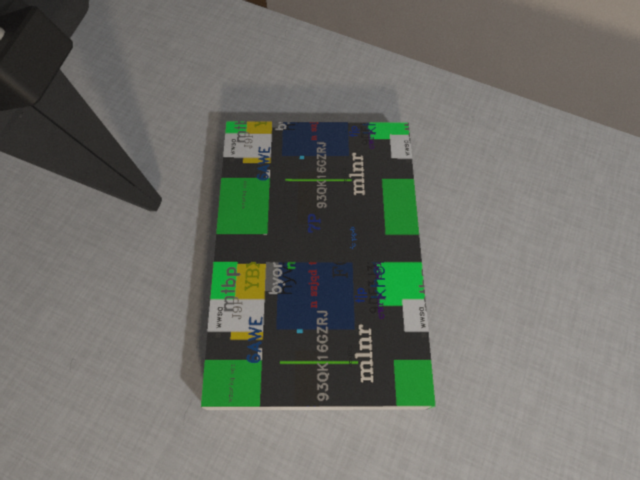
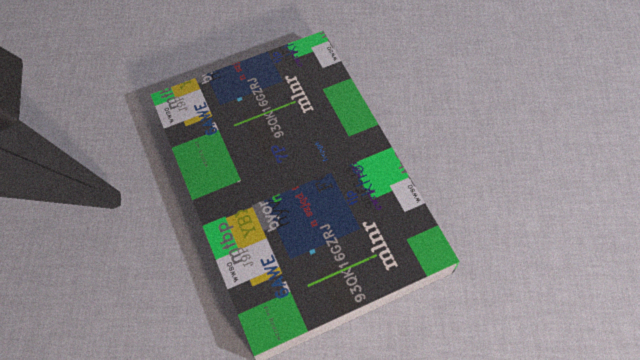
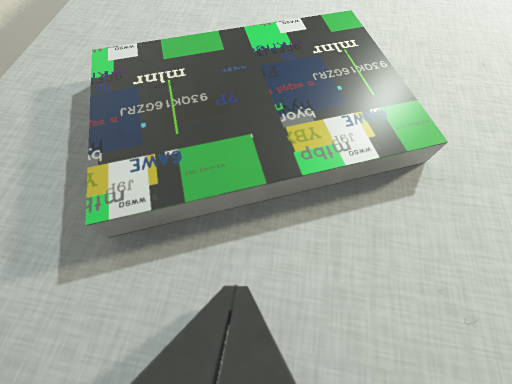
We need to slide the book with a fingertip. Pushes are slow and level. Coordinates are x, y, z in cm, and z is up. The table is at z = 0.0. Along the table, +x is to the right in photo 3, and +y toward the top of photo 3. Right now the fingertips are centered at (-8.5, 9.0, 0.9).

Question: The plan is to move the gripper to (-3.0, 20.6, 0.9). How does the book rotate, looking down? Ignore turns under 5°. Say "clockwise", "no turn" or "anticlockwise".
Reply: anticlockwise

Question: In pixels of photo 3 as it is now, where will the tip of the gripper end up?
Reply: (317, 119)

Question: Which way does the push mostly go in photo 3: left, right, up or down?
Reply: up

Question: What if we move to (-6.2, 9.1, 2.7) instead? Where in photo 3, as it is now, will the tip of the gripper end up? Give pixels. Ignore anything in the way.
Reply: (283, 285)

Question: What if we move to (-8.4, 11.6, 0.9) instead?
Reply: (240, 241)

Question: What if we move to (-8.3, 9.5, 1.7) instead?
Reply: (239, 277)

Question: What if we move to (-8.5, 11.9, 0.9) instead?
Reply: (237, 237)
